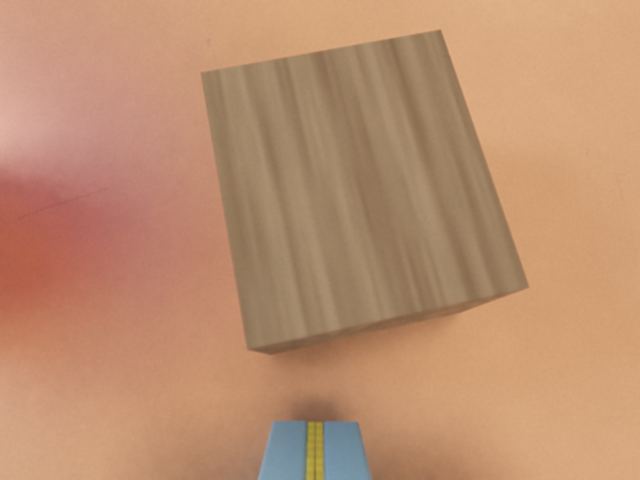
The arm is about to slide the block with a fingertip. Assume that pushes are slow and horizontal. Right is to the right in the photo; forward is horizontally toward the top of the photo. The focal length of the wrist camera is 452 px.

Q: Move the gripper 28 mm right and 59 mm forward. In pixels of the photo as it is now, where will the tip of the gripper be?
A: (423, 216)

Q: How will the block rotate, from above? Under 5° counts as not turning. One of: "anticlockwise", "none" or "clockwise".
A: anticlockwise
